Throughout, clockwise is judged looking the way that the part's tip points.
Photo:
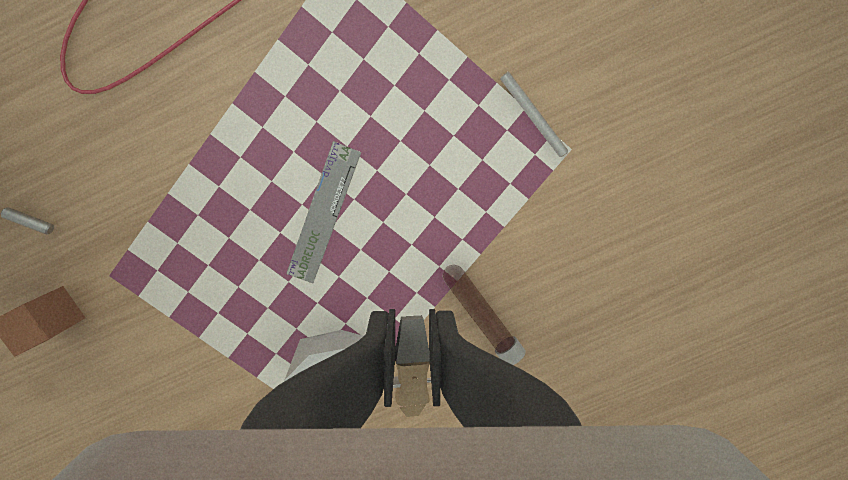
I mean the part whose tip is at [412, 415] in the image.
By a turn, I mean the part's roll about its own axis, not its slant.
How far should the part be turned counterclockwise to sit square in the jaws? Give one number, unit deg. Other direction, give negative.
-10
